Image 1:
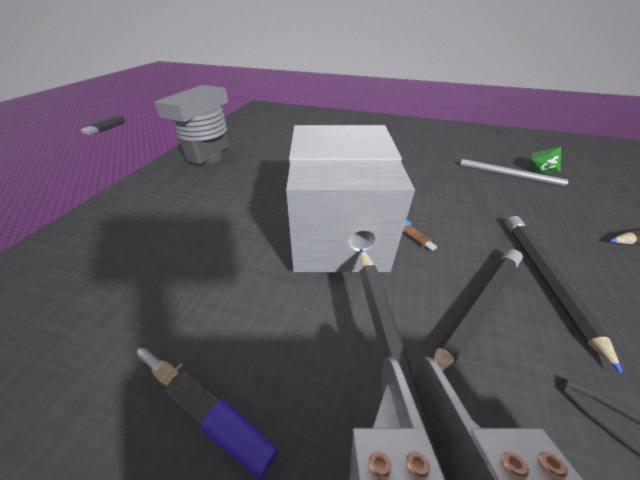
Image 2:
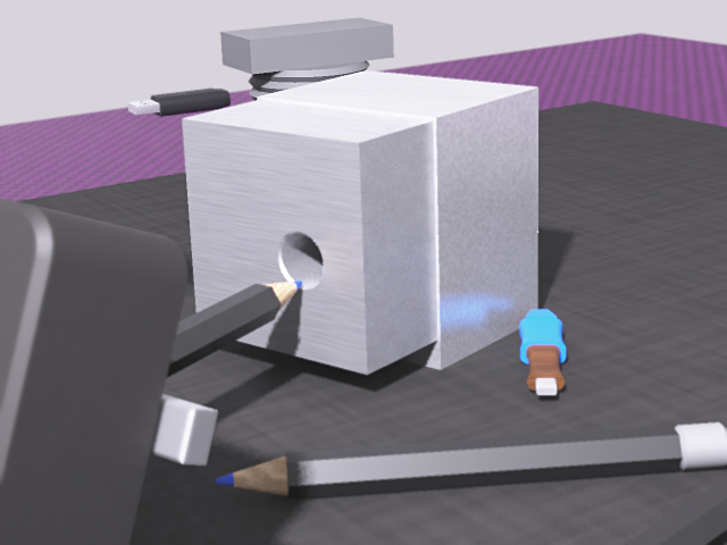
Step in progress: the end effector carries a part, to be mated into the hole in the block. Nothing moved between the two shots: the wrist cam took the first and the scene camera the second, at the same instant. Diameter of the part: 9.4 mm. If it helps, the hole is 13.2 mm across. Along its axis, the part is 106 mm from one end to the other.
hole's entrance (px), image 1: (362, 240)
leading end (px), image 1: (361, 249)
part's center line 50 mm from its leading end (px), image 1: (389, 340)
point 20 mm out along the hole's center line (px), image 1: (368, 270)
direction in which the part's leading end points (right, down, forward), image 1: [-0.10, -0.70, 0.71]
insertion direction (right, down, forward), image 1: [0.00, -0.69, 0.73]
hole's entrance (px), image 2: (300, 260)
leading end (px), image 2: (300, 282)
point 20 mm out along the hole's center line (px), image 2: (243, 282)
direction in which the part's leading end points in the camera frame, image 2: [0.54, -0.29, 0.79]
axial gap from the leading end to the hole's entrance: 1 mm
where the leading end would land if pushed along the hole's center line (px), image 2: (302, 282)
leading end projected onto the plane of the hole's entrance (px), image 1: (361, 248)

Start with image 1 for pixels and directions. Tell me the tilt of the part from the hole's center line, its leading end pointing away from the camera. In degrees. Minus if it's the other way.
-2.9

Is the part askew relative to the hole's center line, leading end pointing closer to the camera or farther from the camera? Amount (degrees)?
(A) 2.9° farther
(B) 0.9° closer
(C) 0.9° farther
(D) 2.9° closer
D

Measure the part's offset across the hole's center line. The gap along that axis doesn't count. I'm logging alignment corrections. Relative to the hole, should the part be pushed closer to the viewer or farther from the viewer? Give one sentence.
It should be pushed closer to the viewer.
